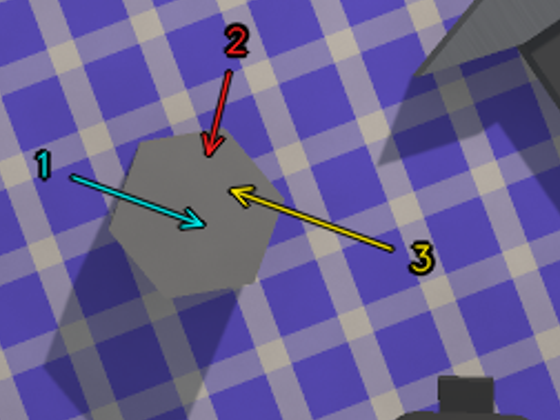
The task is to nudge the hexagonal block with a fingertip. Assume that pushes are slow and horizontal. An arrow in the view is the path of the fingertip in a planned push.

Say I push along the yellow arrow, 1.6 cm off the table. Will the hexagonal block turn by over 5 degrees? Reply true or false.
true
